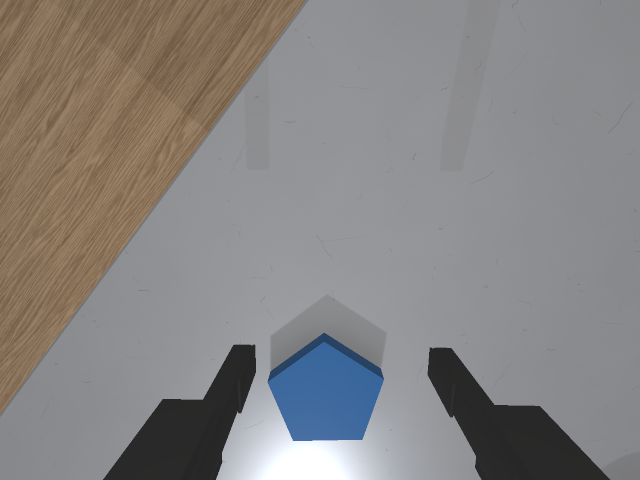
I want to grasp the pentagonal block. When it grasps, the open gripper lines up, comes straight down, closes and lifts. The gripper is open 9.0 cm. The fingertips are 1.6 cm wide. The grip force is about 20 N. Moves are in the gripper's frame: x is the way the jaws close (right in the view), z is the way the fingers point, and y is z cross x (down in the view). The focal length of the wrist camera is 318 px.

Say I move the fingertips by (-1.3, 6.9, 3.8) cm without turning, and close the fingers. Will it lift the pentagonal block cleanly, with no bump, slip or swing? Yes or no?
Yes

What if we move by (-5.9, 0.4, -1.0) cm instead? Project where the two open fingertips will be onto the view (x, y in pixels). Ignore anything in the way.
(134, 373) and (314, 376)

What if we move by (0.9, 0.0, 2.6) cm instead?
(279, 334) and (428, 337)
